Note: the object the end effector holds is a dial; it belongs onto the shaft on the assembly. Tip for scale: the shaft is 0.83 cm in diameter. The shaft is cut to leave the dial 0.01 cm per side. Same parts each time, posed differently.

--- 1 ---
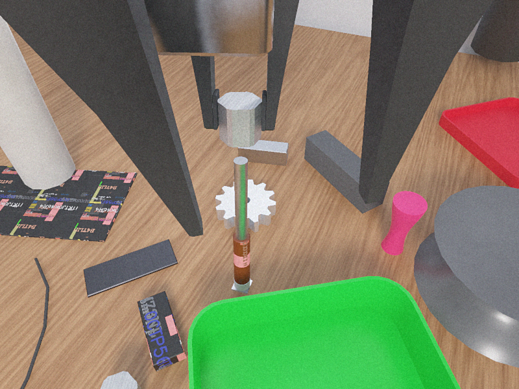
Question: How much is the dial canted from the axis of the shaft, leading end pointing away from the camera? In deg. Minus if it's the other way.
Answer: 0
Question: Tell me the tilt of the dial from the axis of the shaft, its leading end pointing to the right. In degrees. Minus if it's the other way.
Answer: 0
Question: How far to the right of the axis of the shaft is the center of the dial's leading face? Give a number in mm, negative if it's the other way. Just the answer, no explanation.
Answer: 0
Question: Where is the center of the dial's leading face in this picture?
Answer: [240, 137]
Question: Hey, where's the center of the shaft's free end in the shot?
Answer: [240, 160]
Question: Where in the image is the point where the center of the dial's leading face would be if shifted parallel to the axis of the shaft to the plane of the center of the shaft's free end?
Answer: [240, 160]

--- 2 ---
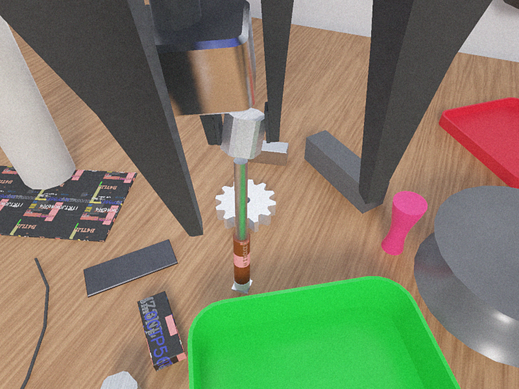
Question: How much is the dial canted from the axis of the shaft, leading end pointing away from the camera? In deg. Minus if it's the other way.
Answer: -9
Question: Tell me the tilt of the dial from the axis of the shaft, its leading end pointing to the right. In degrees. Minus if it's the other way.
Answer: -9
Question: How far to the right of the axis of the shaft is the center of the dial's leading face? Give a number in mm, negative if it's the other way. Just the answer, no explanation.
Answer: 0
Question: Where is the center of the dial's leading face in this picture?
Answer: [240, 150]
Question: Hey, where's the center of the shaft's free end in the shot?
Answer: [240, 160]
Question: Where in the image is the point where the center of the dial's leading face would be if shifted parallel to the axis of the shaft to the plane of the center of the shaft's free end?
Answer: [240, 162]

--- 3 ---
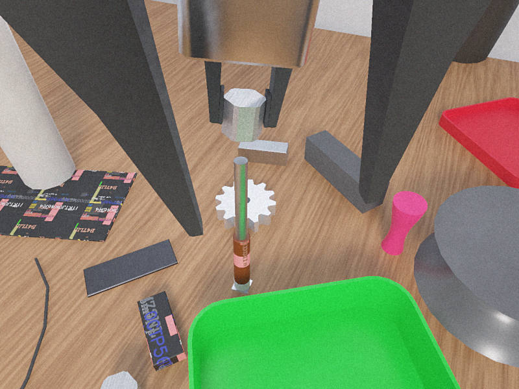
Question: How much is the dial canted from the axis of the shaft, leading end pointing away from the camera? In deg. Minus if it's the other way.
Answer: 2
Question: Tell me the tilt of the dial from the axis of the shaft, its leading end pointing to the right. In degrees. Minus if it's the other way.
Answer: -6
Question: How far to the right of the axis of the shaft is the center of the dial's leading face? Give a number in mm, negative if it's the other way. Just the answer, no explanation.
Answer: 1
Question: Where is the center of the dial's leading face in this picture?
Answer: [241, 132]
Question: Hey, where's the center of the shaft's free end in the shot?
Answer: [240, 160]
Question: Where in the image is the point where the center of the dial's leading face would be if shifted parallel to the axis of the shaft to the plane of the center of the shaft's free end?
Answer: [241, 150]

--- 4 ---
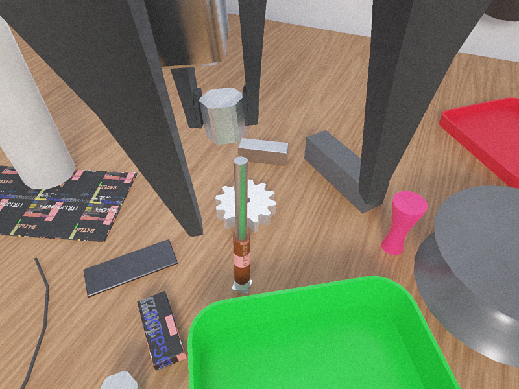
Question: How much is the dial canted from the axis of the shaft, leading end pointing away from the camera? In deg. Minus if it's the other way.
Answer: 3
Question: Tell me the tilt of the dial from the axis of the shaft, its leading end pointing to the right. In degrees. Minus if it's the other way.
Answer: 5
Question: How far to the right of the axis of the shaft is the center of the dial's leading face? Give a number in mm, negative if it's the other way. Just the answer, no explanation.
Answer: -8
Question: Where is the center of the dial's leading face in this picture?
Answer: [226, 133]
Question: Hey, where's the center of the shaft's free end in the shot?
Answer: [240, 160]
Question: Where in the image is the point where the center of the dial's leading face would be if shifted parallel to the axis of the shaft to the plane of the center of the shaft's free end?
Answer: [227, 157]

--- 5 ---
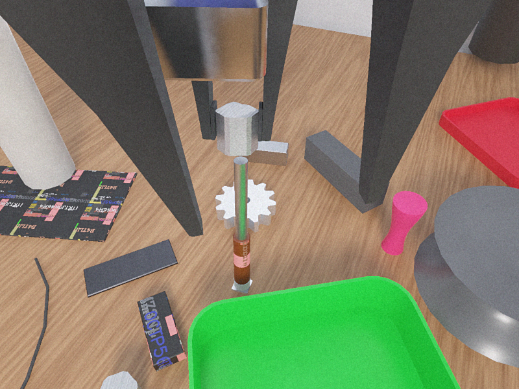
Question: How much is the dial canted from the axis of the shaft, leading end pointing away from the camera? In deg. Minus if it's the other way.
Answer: -7
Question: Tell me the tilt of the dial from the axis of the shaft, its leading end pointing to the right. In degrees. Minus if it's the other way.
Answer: 0
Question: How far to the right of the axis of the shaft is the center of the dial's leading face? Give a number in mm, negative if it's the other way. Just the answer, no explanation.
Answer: -2
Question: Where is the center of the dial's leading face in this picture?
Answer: [237, 148]
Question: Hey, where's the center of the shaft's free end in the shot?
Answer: [240, 160]
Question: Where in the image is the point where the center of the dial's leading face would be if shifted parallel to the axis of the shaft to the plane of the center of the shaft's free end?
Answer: [237, 160]
